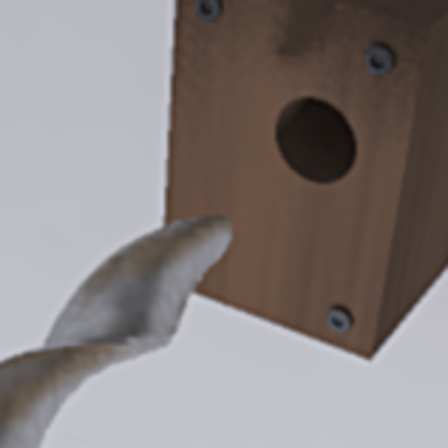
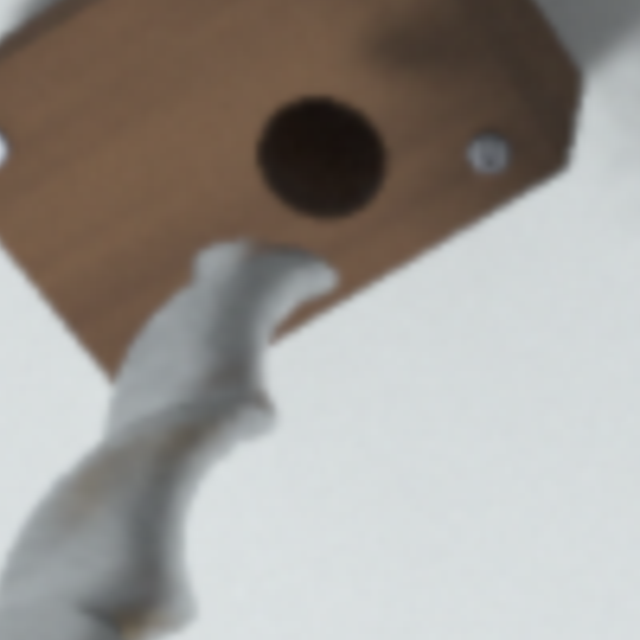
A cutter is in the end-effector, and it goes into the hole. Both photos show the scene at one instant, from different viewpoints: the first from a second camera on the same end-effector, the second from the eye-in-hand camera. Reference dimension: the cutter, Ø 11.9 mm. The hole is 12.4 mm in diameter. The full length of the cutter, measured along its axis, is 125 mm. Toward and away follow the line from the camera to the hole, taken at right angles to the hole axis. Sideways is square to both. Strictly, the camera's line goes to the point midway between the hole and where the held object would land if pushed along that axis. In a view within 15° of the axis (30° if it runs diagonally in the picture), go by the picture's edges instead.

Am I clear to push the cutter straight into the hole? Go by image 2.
Yes. It's lined up and straight, so slide it straight in.
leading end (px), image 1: [200, 244]
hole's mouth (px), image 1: [315, 141]
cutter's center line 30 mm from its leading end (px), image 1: [59, 371]
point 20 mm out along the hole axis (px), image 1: [244, 204]
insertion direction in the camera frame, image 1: [0.47, -0.57, 0.67]
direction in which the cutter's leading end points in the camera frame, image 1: [0.47, -0.57, 0.67]
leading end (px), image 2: [265, 271]
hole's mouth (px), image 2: [322, 158]
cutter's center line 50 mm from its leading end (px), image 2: [127, 539]
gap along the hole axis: 31 mm
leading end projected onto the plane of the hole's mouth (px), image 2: [322, 158]
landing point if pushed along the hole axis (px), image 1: [315, 140]
